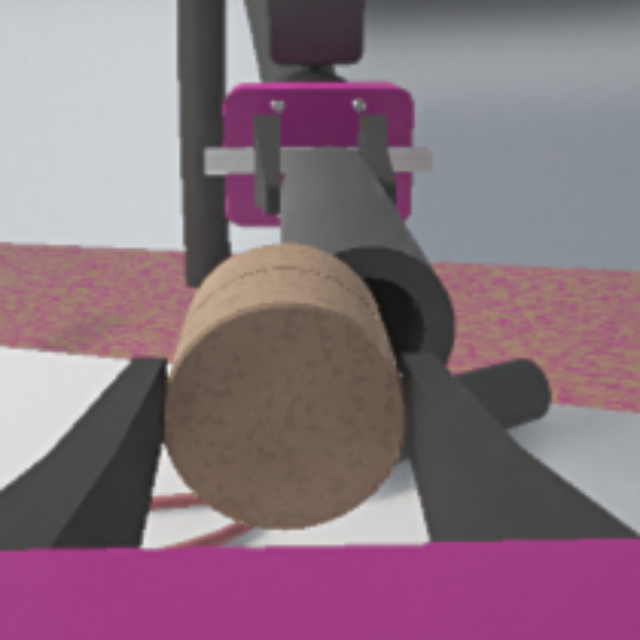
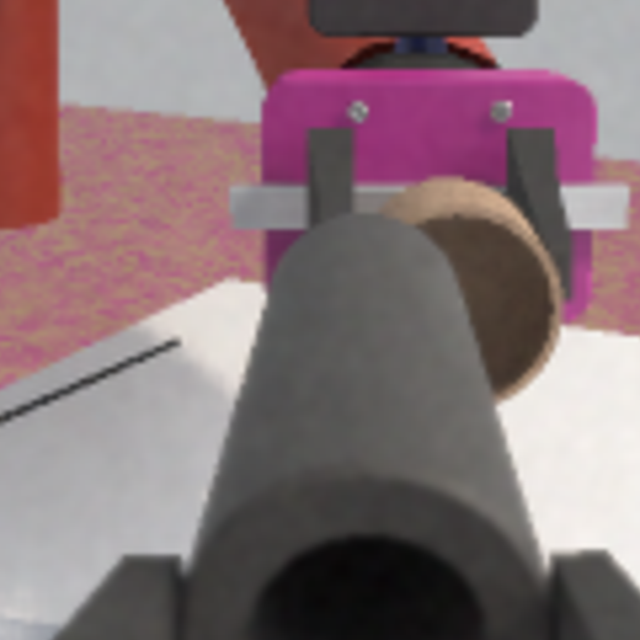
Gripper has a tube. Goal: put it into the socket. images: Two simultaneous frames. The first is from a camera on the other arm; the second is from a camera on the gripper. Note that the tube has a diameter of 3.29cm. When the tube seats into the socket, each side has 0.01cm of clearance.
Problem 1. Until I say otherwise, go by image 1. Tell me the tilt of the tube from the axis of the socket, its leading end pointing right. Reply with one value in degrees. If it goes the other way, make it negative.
0
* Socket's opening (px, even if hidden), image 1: (283, 339)
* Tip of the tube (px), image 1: (368, 331)
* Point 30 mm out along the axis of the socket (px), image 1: (283, 292)
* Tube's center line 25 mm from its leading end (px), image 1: (357, 293)
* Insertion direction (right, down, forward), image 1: [0.03, 0.26, -0.97]
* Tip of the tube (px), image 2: (364, 309)
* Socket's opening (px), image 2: (457, 310)
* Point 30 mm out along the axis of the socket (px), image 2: (469, 351)
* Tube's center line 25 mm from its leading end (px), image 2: (364, 342)
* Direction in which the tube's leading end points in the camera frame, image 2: [-0.04, -0.28, 0.96]
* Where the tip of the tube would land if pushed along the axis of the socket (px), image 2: (364, 307)
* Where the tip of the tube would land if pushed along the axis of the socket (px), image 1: (369, 334)

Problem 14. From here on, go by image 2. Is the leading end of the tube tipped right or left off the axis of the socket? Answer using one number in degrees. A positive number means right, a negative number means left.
0
